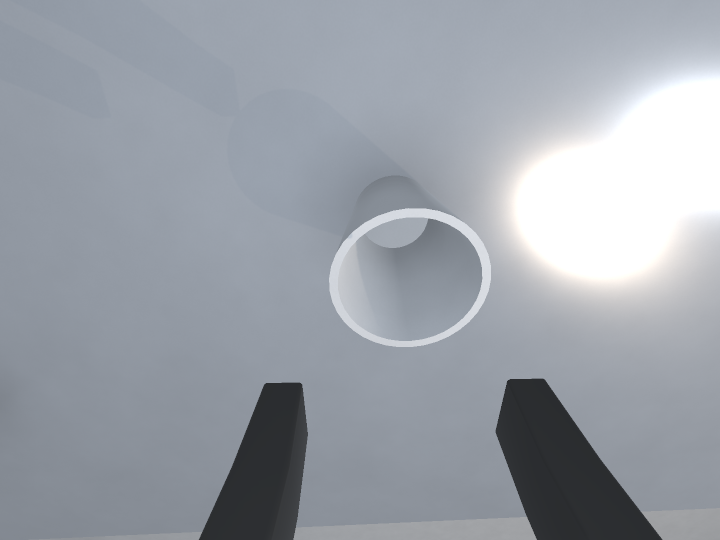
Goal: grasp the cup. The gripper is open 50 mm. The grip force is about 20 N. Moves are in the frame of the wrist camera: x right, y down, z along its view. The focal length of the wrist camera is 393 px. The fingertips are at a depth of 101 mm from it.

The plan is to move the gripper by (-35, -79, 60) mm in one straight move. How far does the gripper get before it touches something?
About 75 mm

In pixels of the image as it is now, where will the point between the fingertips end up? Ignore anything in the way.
(301, 164)

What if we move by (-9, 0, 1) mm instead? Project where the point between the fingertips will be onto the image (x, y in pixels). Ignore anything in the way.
(367, 408)

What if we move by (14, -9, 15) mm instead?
(445, 359)

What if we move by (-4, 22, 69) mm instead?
(376, 403)

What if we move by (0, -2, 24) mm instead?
(394, 374)
